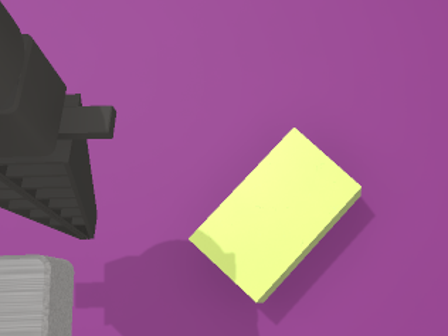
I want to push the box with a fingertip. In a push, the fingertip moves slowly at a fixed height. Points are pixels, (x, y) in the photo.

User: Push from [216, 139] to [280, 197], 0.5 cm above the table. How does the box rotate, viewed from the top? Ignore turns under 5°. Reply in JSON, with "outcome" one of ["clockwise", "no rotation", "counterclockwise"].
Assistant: {"outcome": "clockwise"}
